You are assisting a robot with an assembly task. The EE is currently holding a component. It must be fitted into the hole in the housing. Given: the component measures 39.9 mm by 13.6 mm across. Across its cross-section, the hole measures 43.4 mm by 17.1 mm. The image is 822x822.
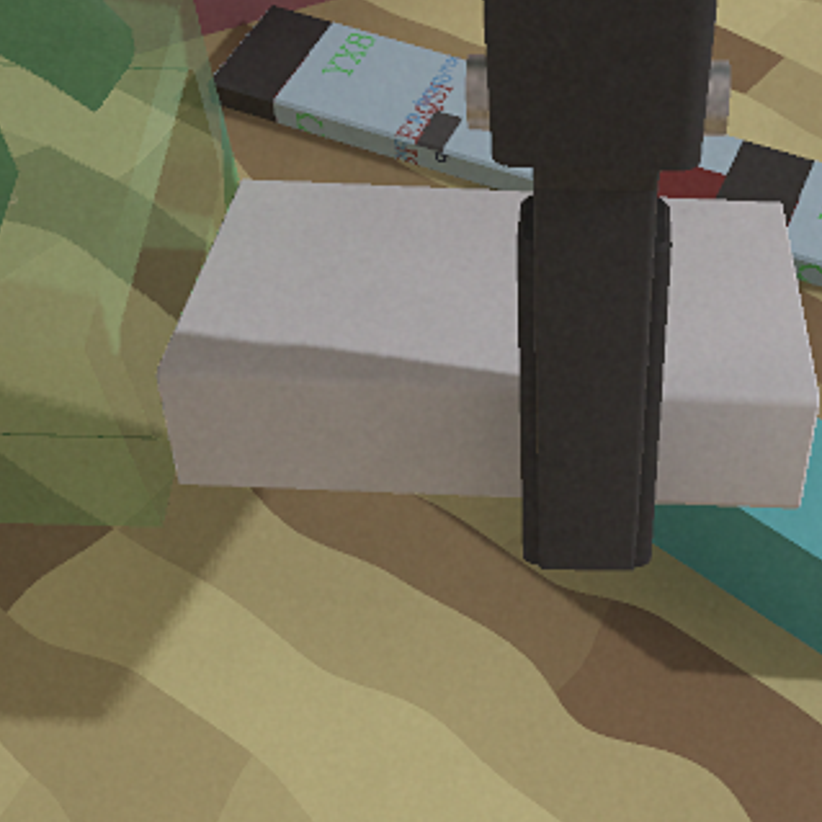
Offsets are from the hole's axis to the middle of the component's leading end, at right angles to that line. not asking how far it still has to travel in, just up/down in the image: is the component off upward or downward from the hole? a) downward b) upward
a

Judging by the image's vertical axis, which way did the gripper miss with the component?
Down

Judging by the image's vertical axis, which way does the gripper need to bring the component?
Up

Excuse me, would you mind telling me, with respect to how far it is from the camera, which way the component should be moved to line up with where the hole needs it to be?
Farther from the camera
